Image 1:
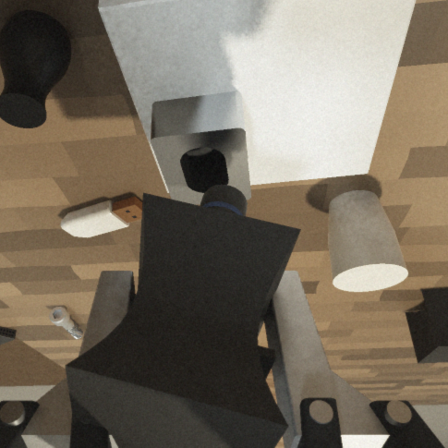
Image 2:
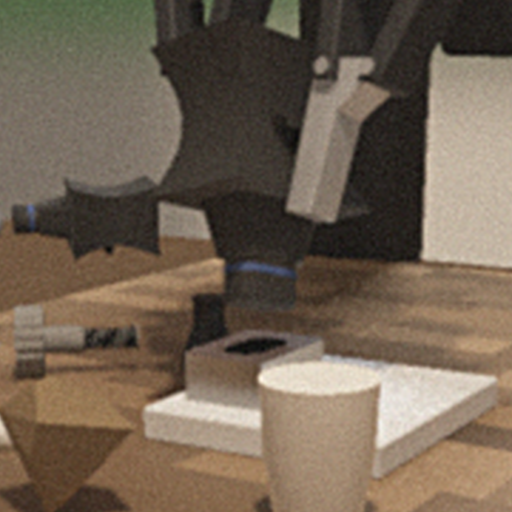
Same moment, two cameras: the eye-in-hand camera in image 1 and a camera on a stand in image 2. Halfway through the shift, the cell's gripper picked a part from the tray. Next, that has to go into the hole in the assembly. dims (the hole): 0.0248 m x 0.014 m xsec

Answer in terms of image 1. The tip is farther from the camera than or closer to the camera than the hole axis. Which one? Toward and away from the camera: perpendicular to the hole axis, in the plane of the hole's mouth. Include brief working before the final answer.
Image 1: tip at (222, 213), hole at (205, 171)
Image 2: tip at (260, 306), hole at (255, 345)
Let g be the gap along the axis, d the offset away from image 1's camera, and s the offset to the right in image 1
s ≈ 4.8 mm
In image 1 it looks 13.1 mm out along the axis: 0.81 g + 0.58 d - 0.01 s = 13.1
In image 2 it looks 11.5 mm out along the axis: 0.97 g - 0.18 d - 0.13 s = 11.5
Solving: g = 13.3 mm, d = 4.1 mm
=> Farther
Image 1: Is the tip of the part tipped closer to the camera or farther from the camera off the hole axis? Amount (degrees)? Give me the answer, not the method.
Farther, 17°
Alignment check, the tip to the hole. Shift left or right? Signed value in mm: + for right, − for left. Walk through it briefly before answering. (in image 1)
Tip at (222, 213), hole at (205, 171)
Gap along the axis ≈ 13.2 mm
Pushed straight in, it lands at (220, 178)
Its miss has a component of 15.0 px right
Scale that way ≈ 3.13 px/mm
Offset = 15.0 / 3.13 = 4.8 mm
=> -4.8
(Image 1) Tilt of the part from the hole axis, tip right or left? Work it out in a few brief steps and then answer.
Tip at (222, 213)
50 mm back along its center line: (187, 355)
If it were straight, that would be at (230, 382)
The difference has a component of 41.3 px left
At about 4.1 px/mm, that's 41.3 / 4.1 = 10.1 mm
Its tail end leans asin(10.1 / 50) = 12° that way, so its tip points right
=> Right
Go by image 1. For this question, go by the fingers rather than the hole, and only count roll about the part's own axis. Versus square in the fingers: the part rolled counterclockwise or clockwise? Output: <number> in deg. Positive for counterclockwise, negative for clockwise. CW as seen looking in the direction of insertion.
-6
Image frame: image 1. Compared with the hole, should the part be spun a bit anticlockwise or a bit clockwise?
anticlockwise
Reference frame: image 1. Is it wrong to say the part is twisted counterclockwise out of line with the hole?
Yes
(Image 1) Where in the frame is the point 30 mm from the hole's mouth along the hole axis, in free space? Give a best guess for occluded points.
(207, 257)
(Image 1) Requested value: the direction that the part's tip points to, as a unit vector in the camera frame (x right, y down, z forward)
[0.22, -0.66, 0.71]
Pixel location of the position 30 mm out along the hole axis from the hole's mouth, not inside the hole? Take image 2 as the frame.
(255, 245)
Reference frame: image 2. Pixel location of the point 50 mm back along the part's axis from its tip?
(261, 136)
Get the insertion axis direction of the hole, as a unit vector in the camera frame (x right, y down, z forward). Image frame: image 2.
[0.01, 0.94, 0.34]
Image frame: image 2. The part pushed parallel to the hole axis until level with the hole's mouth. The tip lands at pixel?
(260, 350)
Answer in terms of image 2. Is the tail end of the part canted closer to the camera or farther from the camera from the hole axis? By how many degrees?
Farther, 21°
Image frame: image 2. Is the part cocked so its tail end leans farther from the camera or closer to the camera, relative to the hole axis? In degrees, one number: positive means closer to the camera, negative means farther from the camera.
-21
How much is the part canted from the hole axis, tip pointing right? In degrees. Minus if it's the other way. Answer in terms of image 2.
-1
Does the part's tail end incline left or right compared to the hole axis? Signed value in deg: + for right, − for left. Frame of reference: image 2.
1
